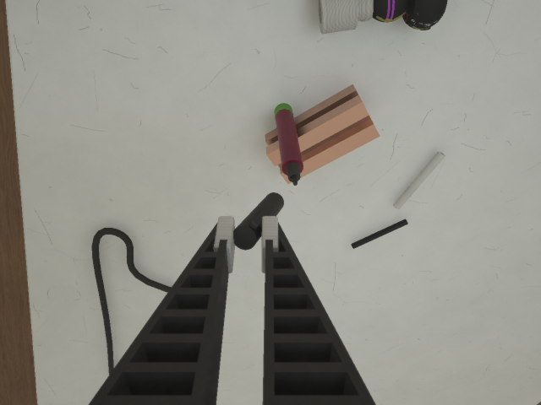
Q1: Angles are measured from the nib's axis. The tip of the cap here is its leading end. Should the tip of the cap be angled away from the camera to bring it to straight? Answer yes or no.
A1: no

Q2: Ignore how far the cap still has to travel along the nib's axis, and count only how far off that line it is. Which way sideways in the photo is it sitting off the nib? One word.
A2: left

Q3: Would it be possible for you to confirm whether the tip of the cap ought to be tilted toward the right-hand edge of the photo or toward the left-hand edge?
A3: It ought to be tilted toward the left-hand edge.

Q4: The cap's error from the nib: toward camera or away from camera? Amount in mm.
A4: Away from camera, 2 mm.
